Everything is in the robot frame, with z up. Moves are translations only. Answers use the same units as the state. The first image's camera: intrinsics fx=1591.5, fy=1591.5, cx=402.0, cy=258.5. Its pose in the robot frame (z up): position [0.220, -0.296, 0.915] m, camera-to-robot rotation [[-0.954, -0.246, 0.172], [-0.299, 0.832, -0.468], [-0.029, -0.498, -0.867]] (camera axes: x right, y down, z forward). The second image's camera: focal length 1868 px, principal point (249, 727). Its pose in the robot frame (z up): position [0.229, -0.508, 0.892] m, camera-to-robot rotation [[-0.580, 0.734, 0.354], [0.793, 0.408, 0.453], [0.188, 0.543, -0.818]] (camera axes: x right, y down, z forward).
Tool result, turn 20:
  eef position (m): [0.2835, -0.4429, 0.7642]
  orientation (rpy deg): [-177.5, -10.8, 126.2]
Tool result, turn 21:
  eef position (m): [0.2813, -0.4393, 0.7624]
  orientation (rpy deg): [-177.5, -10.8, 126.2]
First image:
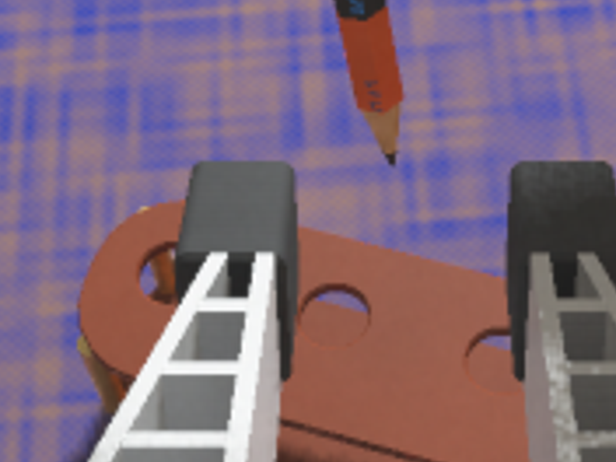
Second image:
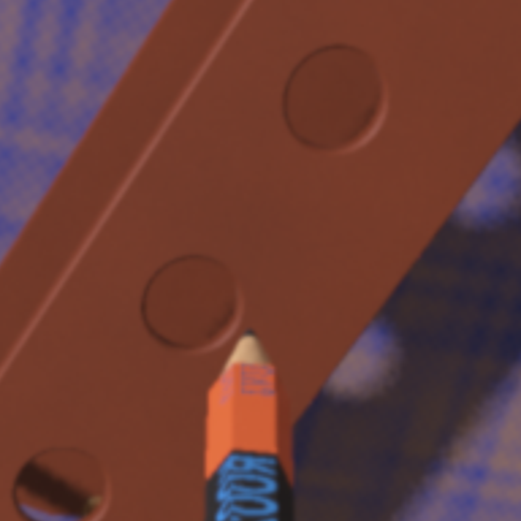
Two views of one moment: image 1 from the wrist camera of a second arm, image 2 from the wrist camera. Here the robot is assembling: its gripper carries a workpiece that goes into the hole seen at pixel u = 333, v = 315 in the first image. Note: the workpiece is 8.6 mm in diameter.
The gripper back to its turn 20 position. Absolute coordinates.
[0.2835, -0.4429, 0.7642]
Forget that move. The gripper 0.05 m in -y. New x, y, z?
[0.2813, -0.4893, 0.7624]
